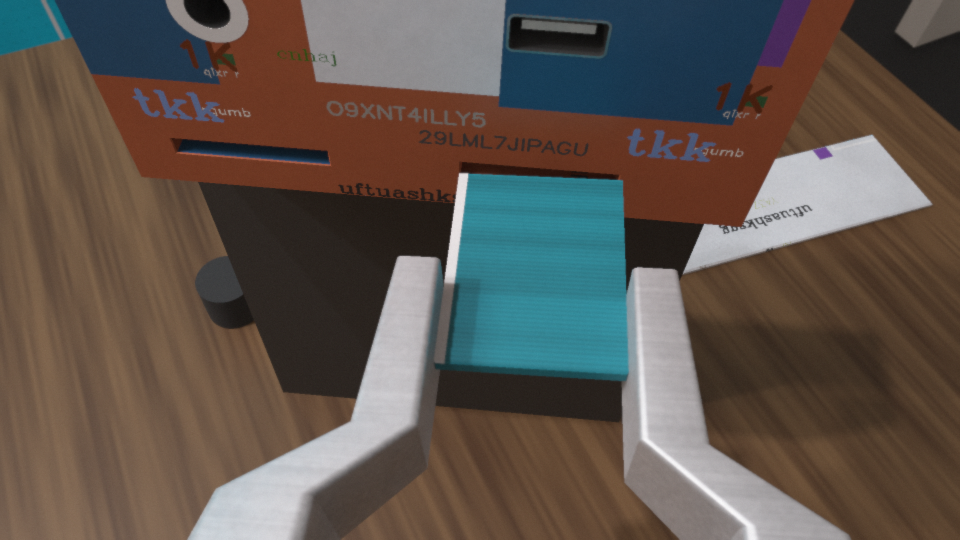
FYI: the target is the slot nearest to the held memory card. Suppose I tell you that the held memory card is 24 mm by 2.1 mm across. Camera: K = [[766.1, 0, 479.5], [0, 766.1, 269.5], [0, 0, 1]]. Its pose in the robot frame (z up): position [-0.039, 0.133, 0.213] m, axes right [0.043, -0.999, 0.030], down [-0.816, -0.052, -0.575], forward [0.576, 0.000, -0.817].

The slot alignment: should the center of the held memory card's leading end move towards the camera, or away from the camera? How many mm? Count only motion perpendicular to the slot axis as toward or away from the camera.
Away, 5.6 mm

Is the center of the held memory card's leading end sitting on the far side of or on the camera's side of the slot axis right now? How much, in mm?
Camera's side, 5.6 mm
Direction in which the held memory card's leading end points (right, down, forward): [0.08, -0.81, 0.58]
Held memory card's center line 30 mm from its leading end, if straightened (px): (531, 358)

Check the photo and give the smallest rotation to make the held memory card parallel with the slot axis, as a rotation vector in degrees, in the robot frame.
[0, 0, 0]

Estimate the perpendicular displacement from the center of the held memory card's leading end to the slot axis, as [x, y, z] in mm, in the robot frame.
[0.0, -0.1, -5.6]
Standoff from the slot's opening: 6.1 mm
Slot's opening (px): (538, 175)
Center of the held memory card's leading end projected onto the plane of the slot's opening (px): (541, 151)

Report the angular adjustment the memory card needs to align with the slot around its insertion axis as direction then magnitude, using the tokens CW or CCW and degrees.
CW 3

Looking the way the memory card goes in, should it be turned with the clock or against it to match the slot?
With it

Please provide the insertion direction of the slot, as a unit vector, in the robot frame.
[1.00, -0.04, 0.00]
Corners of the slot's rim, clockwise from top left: (460, 162), (619, 175), (616, 189), (460, 176)
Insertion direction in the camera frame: [0.08, -0.81, 0.58]
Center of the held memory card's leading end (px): (540, 180)
